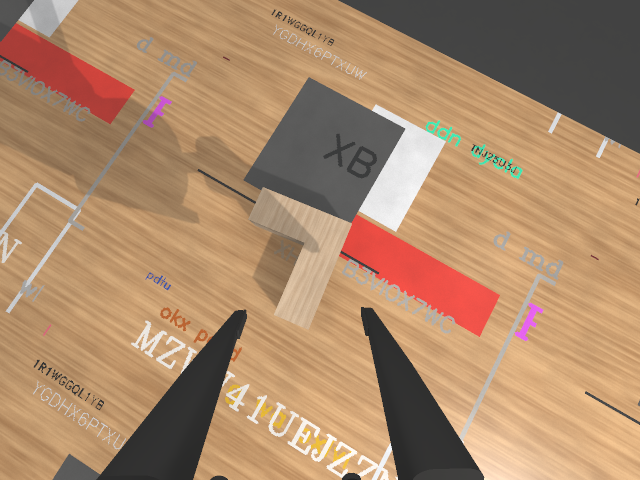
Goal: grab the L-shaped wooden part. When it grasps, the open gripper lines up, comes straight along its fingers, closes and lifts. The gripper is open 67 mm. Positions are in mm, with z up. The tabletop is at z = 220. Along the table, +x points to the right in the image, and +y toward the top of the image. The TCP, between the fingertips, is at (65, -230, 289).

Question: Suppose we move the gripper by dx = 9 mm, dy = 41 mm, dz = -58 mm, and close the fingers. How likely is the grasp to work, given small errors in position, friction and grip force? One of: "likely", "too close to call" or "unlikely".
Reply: likely

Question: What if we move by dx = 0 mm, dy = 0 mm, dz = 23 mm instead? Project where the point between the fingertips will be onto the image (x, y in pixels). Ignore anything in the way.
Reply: (301, 316)

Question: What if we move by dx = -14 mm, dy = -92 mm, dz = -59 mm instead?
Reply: (287, 430)

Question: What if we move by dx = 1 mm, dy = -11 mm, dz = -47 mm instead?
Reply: (309, 321)
